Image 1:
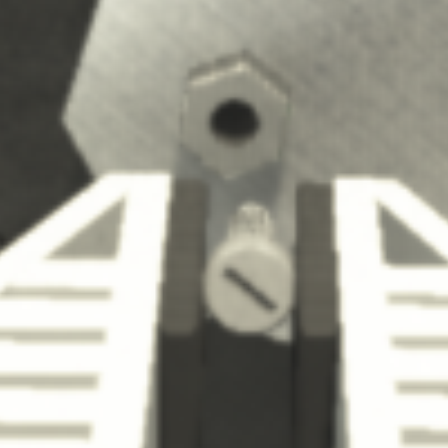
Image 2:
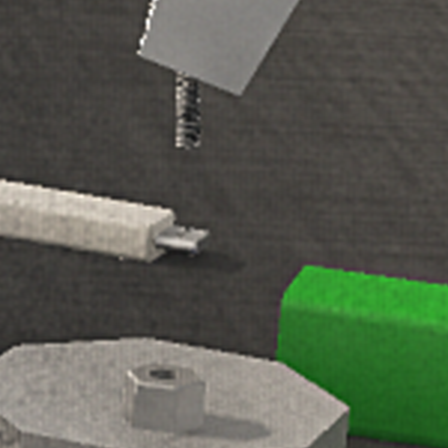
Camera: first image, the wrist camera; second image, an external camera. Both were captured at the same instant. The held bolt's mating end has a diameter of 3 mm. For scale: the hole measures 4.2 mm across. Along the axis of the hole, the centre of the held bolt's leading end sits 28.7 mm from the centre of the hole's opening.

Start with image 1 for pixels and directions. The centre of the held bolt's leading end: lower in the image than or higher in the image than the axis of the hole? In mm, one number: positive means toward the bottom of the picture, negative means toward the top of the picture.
+0.2
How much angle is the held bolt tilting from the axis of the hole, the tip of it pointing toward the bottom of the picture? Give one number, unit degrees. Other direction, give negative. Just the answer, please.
+5
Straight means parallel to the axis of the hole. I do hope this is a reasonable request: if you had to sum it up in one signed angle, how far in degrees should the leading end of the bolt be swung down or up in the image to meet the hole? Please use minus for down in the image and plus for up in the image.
+5°
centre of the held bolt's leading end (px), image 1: (251, 224)
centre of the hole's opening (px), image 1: (234, 123)
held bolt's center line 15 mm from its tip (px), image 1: (250, 272)
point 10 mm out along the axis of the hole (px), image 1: (232, 153)
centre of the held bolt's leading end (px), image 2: (188, 145)
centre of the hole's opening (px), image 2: (165, 374)
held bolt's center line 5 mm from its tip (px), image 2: (188, 105)
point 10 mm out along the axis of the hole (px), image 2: (173, 296)
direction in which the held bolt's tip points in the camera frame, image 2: [-0.01, 0.99, 0.13]
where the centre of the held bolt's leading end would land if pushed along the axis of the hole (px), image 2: (167, 371)
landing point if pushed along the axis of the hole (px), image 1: (253, 125)
